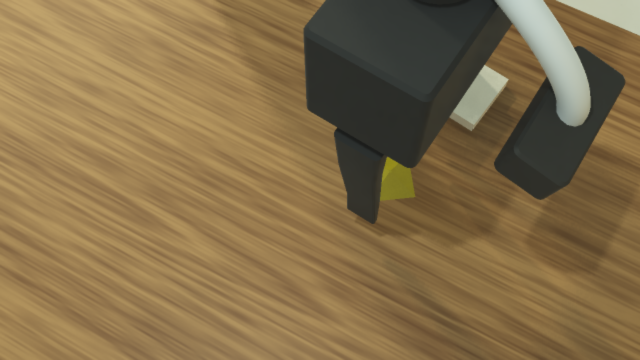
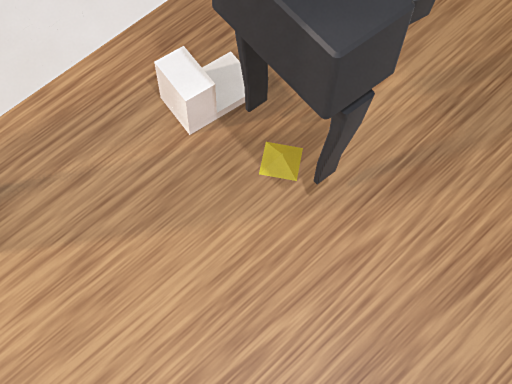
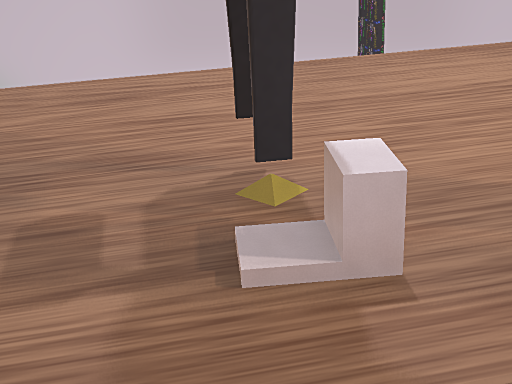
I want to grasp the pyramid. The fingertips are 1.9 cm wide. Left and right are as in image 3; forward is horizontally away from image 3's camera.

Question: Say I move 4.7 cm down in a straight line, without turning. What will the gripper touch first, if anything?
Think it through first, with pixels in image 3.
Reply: Path of the gripper's tip: (261, 135) to (264, 211)
Height above the table: 3.4 cm to -1.3 cm
After 3.4 cm, a finger hits the table at (291, 215).
Answer: The table
